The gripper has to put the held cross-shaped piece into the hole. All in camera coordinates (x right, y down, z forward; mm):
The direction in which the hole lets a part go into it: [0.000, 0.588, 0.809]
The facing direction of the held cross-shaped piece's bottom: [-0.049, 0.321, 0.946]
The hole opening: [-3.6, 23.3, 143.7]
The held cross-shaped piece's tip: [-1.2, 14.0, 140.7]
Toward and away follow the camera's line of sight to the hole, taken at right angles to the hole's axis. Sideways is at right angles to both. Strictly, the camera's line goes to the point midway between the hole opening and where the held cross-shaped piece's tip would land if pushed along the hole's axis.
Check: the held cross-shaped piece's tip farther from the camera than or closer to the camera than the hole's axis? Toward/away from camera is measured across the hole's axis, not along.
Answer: farther

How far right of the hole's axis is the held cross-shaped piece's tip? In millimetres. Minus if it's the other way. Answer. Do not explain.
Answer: 2.7

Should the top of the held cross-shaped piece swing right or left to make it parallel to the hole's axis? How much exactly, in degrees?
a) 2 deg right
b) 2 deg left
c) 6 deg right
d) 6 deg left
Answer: b

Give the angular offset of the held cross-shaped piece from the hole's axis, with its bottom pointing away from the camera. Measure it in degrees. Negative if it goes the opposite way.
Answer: 17
